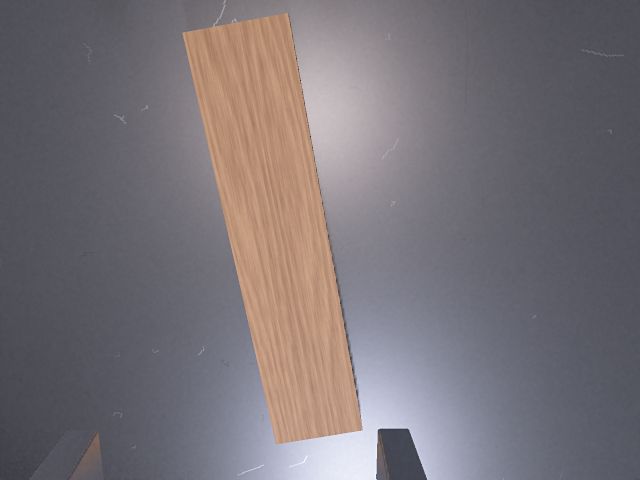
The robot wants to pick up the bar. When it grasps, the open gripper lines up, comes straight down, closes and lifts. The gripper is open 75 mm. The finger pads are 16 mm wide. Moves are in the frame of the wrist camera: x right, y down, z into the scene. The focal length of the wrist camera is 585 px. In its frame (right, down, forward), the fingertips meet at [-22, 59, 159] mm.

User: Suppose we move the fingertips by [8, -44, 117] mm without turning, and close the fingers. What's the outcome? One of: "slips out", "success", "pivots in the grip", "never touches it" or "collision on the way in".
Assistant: success

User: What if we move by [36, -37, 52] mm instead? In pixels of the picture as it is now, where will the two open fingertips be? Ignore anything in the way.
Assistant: [255, 299] and [462, 299]

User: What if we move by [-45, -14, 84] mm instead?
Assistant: [68, 346] and [249, 346]
